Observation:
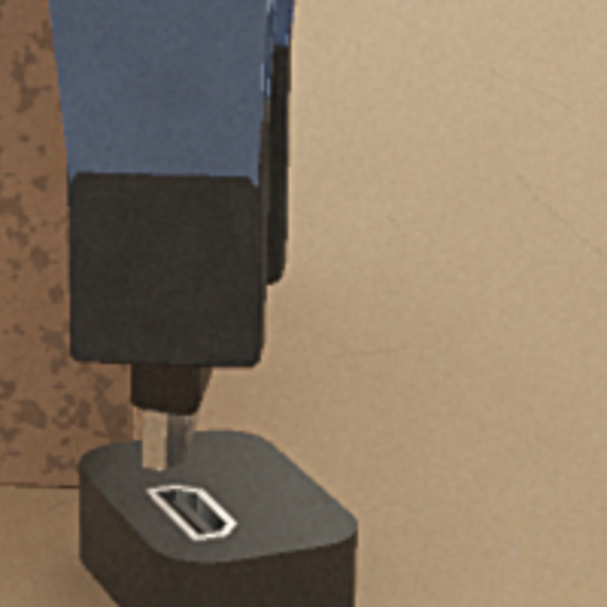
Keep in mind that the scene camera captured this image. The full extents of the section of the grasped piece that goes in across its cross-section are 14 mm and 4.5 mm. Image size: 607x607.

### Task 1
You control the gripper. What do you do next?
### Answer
Tilt the grasped piece's tail end 2° to the left and 16° away from the viewer, pivoting on its tip. Roll it 33° anticlockwise, as seen from its tail end. Shift the grasped piece 2.4 mm to the right and 0.9 mm away from the viewer. Then slide it straight in.
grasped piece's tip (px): (173, 435)
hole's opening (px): (194, 510)
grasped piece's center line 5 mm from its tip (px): (175, 401)
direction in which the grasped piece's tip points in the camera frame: [0.00, 0.76, 0.65]
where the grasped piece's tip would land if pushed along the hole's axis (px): (173, 513)
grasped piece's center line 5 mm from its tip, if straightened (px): (173, 395)
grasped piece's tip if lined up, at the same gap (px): (194, 432)
